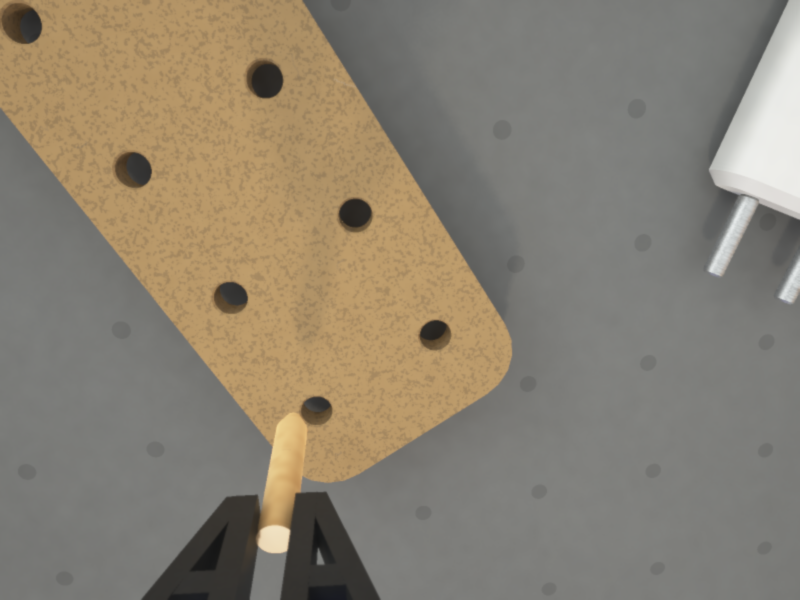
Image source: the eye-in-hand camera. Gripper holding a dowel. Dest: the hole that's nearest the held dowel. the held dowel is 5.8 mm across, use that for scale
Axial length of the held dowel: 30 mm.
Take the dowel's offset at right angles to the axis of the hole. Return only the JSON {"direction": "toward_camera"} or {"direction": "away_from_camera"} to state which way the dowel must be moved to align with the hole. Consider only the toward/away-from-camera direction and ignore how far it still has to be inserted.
{"direction": "away_from_camera"}
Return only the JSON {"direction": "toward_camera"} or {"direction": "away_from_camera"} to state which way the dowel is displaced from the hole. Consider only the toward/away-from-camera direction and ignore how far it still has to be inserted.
{"direction": "toward_camera"}
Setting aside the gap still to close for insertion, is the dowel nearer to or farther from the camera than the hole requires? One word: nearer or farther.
nearer
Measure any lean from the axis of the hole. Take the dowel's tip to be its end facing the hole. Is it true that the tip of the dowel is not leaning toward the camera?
No
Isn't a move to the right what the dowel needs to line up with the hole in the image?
Yes
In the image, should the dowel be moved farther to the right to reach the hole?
Yes
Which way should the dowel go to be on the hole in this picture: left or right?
right
